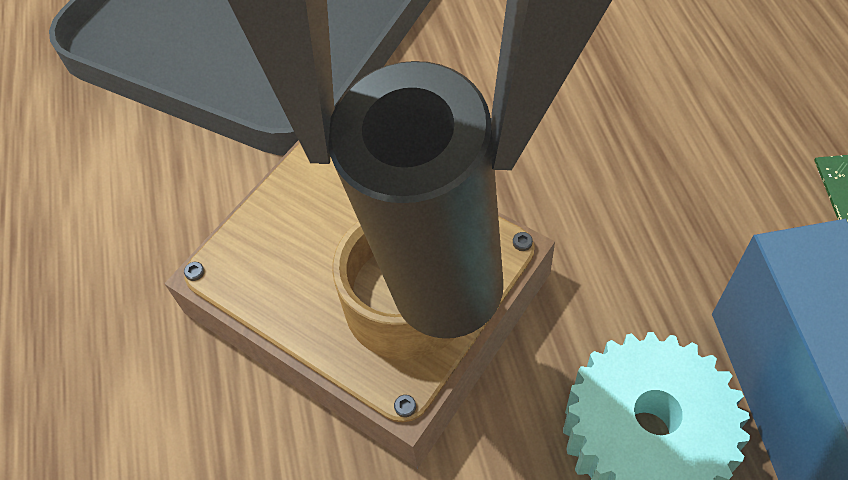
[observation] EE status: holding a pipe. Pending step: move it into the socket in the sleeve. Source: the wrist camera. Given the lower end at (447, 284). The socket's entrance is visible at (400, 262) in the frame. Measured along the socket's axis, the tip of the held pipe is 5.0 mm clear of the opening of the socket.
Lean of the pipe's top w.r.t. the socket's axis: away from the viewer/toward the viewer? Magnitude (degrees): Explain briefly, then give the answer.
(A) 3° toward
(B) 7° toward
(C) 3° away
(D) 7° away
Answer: Lower end at (447, 284)
50 mm back along its center line: (428, 208)
If it were straight, that would be at (440, 182)
The difference has a component of 22.5 px toward the viewer
At about 3.49 px/mm, that's 22.5 / 3.49 = 6.4 mm
Its top leans asin(6.4 / 50) = 7° that way, so its lower end points away from the viewer
Answer: B
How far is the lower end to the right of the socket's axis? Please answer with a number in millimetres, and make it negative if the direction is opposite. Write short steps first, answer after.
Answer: Lower end at (447, 284), socket at (400, 262)
Gap along the axis ≈ 5.0 mm
Pushed straight in, it lands at (448, 293)
Its miss has a component of 44.2 px to the right
Scale that way ≈ 3.36 px/mm
Offset = 44.2 / 3.36 = 13.2 mm
Answer: 13.2
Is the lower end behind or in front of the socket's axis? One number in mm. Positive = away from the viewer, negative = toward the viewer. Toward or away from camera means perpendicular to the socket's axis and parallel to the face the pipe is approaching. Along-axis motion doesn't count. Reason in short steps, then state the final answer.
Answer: Lower end at (447, 284), socket at (400, 262)
Gap along the axis ≈ 5.0 mm
Pushed straight in, it lands at (448, 293)
Its miss has a component of 36.7 px toward the viewer
Scale that way ≈ 2.93 px/mm
Offset = 36.7 / 2.93 = 12.5 mm
Answer: -12.5
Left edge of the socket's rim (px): (345, 268)
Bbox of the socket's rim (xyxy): [345, 216, 454, 311]
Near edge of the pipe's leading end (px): (455, 337)
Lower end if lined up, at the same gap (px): (398, 253)
